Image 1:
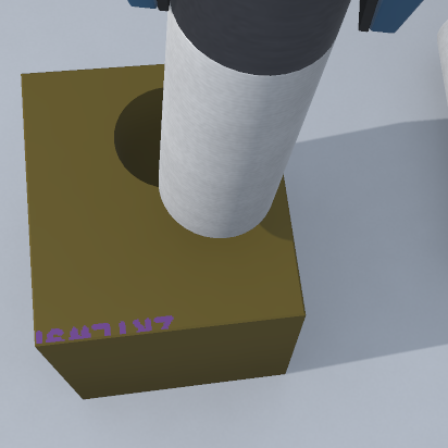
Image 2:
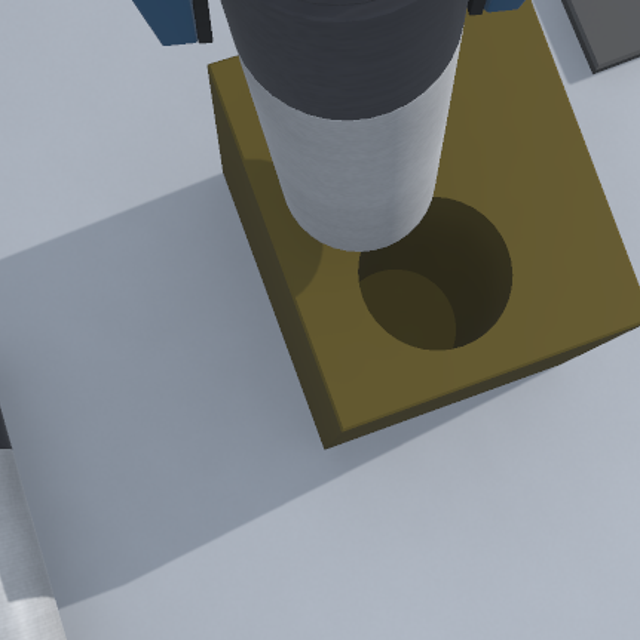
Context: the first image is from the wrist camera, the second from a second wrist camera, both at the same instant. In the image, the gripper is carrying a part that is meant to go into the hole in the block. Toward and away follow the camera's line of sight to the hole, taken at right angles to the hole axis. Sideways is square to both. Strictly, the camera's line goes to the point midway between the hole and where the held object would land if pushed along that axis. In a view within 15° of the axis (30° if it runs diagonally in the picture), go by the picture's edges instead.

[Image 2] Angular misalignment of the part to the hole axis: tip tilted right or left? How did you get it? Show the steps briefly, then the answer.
Tip at (358, 176)
50 mm back along its center line: (346, 6)
If it were straight, that would be at (404, 1)
The difference has a component of 50.6 px left
At about 11.36 px/mm, that's 50.6 / 11.36 = 4.5 mm
Its tail end leans asin(4.5 / 50) = 5° that way, so its tip points right
So: Right
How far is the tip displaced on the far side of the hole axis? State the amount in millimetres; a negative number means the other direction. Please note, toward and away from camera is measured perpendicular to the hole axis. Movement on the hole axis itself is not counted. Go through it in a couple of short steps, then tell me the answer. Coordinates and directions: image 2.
Image 2: tip at (358, 176), hole at (435, 273)
Image 1: tip at (216, 185), hole at (172, 136)
Let g be the gap along the axis, d the offset away from image 2's camera, and s the offset to the right in image 2
s ≈ -15.4 mm
In image 2 it looks 4.5 mm out along the axis: 0.27 g + 0.95 d + 0.18 s = 4.5
In image 1 it looks -9.3 mm out along the axis: 0.51 g - 0.61 d + 0.6 s = -9.3
Solving: g = 6.7 mm, d = 5.7 mm
So: 5.7
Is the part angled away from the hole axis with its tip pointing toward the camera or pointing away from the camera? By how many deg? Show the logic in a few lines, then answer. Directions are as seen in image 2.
Tip at (358, 176)
50 mm back along its center line: (346, 6)
If it were straight, that would be at (404, 1)
The difference has a component of 28.7 px toward the camera
At about 10.72 px/mm, that's 28.7 / 10.72 = 2.7 mm
Its tail end leans asin(2.7 / 50) = 3° that way, so its tip points away from the camera
So: Away, 3°
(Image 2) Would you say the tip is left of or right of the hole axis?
Left
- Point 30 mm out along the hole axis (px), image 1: (160, 38)
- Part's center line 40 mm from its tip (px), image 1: (245, 52)
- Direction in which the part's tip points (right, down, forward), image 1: [-0.20, 0.29, 0.94]
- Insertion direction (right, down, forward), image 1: [-0.09, 0.30, 0.95]
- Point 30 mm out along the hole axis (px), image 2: (476, 215)
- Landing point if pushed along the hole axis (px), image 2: (354, 192)
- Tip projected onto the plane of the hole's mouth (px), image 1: (217, 202)
